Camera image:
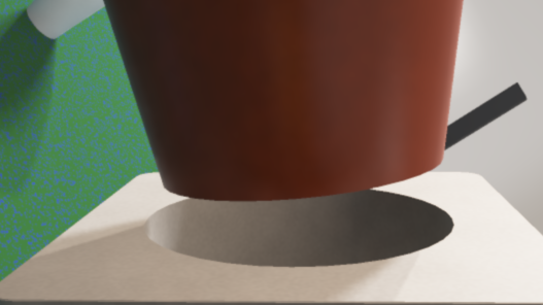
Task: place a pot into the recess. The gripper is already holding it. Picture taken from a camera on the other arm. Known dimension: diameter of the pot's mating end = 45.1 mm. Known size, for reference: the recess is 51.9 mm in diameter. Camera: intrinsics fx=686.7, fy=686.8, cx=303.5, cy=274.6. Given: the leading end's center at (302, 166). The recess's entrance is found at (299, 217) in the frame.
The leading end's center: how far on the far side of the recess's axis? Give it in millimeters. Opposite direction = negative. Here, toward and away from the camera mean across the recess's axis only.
-2.4
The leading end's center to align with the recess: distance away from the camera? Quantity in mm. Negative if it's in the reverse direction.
2.4
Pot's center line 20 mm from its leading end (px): (289, 37)
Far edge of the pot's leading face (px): (301, 144)
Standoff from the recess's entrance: 9.2 mm
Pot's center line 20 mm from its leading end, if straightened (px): (301, 36)
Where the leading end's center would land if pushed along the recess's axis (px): (302, 221)
